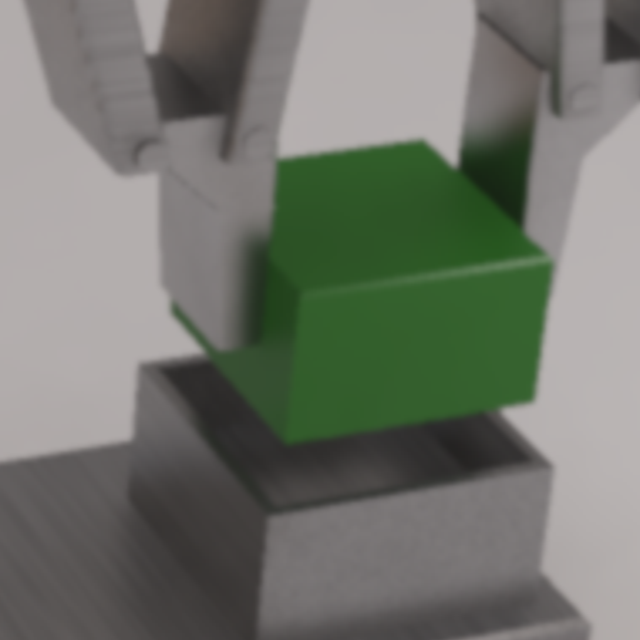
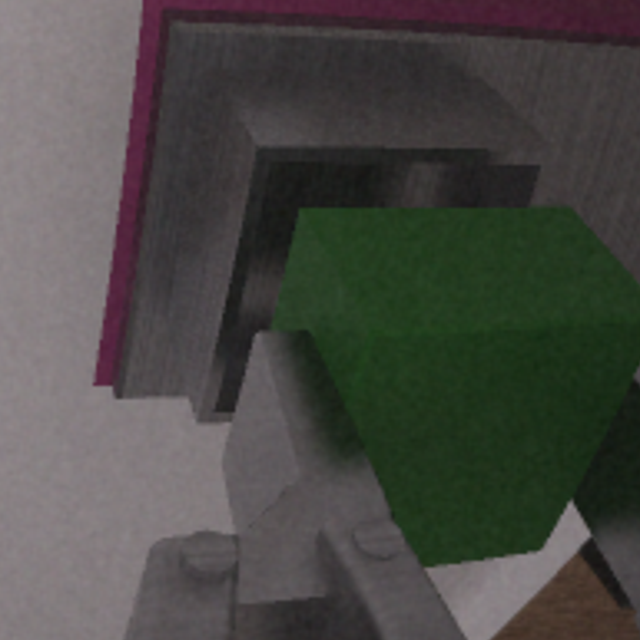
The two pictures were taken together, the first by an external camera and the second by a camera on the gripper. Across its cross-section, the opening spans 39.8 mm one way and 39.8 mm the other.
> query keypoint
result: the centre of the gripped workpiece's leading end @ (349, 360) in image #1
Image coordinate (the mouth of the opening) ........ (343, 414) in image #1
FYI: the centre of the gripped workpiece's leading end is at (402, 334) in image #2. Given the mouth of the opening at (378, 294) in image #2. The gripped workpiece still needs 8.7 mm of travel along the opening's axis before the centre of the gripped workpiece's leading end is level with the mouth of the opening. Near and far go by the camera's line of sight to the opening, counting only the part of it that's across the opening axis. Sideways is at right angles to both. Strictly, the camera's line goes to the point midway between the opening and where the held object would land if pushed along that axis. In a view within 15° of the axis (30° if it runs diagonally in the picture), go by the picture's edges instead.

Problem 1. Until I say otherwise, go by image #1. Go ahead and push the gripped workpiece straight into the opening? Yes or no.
Yes. It's lined up and straight, so guide it straight in.
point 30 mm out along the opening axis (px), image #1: (363, 225)
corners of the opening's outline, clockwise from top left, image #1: (157, 367), (404, 329), (534, 461), (276, 506)
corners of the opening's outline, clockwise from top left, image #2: (271, 162), (541, 164), (458, 397), (213, 412)
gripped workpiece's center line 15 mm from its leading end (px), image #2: (447, 412)
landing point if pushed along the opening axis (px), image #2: (378, 294)
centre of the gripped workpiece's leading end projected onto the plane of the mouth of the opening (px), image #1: (343, 414)
